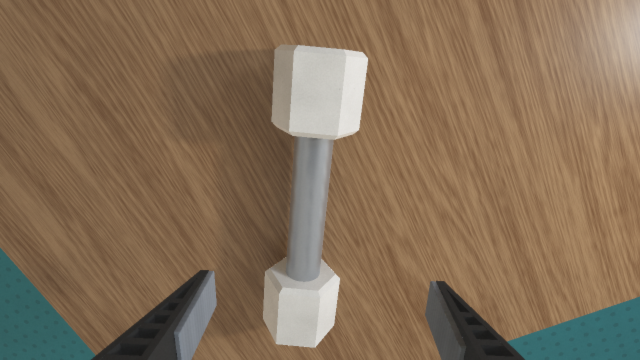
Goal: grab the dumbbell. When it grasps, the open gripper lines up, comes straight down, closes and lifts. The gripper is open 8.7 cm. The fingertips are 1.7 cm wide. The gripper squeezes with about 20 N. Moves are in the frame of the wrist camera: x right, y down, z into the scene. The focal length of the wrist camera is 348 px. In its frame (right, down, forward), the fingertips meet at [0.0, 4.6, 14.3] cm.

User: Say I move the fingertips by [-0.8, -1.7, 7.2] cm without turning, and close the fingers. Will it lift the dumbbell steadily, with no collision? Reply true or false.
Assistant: false

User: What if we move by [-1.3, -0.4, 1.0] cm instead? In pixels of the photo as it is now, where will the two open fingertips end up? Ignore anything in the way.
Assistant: [193, 272] and [390, 281]

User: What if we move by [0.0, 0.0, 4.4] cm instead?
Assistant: [240, 262] and [402, 270]
